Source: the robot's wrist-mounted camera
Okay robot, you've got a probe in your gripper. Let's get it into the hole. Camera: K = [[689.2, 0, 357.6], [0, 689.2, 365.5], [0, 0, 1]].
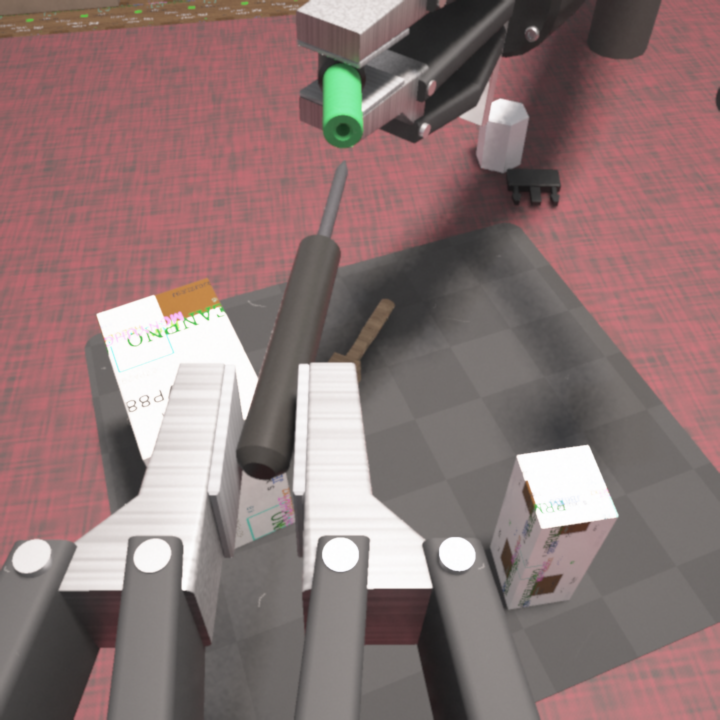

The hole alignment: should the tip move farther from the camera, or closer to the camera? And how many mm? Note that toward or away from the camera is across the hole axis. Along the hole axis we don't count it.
4.0 mm closer
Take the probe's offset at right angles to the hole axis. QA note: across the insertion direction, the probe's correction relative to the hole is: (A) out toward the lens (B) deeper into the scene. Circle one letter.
A
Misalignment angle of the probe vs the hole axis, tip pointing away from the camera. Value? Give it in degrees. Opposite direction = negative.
+1
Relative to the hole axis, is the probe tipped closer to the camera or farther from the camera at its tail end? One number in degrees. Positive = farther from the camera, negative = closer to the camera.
-1
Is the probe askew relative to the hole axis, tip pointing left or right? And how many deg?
10 degrees right
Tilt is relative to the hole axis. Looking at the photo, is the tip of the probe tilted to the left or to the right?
To the right.
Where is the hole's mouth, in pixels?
(343, 131)
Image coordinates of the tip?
(344, 160)
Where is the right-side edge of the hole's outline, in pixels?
(350, 131)
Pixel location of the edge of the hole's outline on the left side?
(335, 131)
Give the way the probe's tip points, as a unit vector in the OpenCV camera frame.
[0.14, -0.76, 0.64]
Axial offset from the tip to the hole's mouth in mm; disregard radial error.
6.5 mm
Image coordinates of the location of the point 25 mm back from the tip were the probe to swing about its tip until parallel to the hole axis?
(346, 226)
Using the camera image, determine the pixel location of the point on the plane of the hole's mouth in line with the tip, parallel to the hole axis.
(344, 145)
